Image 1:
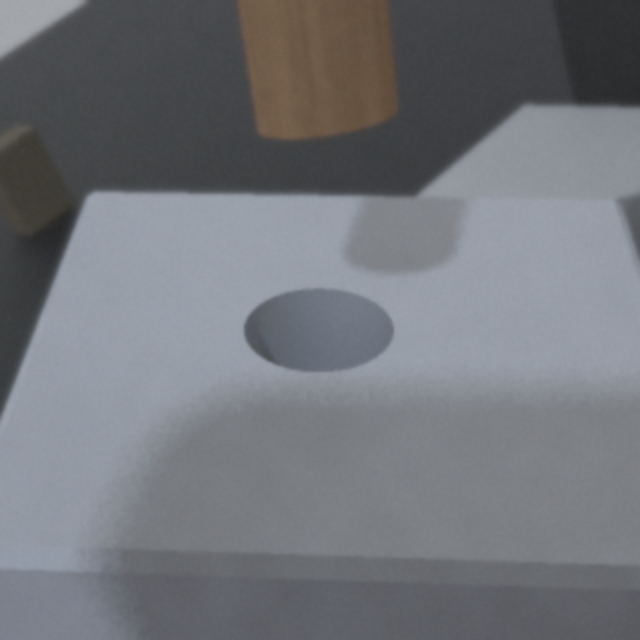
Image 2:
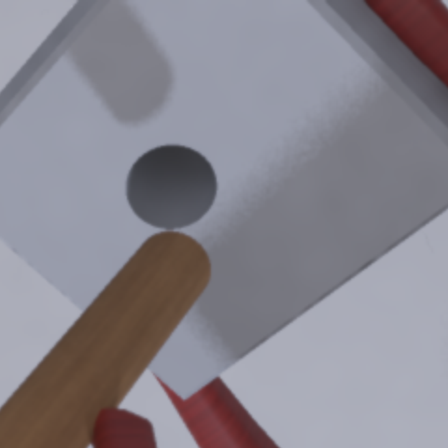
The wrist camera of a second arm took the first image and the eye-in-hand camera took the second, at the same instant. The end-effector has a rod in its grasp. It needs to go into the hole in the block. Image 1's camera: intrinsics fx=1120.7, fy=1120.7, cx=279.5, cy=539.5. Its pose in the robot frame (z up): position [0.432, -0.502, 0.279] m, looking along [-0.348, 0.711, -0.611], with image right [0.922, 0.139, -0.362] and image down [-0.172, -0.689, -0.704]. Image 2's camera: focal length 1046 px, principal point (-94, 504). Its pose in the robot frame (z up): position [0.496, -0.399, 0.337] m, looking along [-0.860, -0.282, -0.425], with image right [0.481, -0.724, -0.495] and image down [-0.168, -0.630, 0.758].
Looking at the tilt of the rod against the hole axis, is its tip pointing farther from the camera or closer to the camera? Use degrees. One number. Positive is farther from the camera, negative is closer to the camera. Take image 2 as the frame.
-1
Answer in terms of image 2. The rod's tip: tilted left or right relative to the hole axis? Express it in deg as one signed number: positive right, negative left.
+14
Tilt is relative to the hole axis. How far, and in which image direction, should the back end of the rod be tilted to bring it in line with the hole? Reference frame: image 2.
14° to the right
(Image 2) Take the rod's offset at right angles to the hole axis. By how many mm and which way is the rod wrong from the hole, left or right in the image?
2.4 mm right
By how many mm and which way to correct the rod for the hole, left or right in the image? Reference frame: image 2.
2.4 mm left
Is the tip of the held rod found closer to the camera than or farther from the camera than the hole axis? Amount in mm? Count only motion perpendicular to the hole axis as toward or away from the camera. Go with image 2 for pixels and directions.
Farther, 1.1 mm
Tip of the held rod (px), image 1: (327, 119)
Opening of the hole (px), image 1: (318, 328)
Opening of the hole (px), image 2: (170, 188)
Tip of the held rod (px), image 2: (173, 266)
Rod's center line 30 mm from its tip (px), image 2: (56, 412)
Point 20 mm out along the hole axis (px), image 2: (148, 270)
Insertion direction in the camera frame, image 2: [0.29, -0.65, 0.70]
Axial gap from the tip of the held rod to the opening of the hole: 16.5 mm
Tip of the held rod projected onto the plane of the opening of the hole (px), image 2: (188, 199)
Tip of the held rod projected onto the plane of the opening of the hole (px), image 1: (323, 349)
